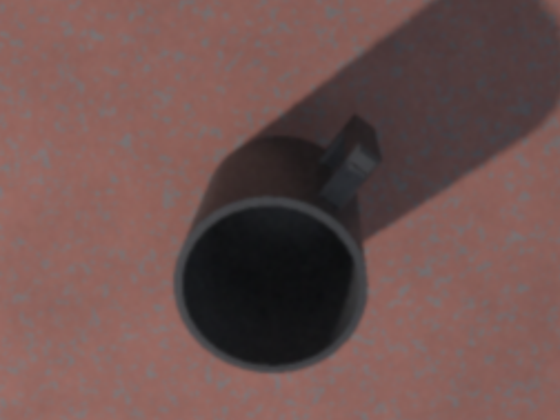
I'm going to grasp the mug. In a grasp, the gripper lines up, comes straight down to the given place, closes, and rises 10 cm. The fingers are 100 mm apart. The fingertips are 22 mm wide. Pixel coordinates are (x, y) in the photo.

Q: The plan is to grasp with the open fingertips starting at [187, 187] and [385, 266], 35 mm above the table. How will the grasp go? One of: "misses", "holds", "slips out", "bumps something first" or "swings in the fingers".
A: holds
